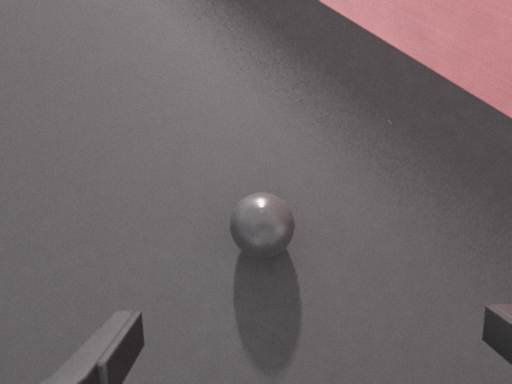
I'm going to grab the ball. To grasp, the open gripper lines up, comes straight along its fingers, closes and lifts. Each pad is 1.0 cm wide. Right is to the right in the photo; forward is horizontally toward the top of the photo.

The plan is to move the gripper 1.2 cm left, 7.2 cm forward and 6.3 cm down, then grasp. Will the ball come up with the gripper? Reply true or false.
false

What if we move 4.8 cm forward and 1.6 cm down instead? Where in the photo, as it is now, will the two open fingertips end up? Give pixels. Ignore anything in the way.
(180, 203) and (410, 198)

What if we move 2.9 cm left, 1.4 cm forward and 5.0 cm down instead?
(122, 307) and (331, 304)

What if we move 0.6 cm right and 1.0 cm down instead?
(173, 332) and (480, 326)

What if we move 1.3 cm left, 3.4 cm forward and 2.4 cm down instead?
(149, 244) and (379, 239)

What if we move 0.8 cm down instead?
(153, 331) and (465, 326)

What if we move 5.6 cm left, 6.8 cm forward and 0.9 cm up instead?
(21, 126) and (272, 120)

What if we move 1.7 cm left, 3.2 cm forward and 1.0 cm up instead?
(98, 210) and (404, 203)
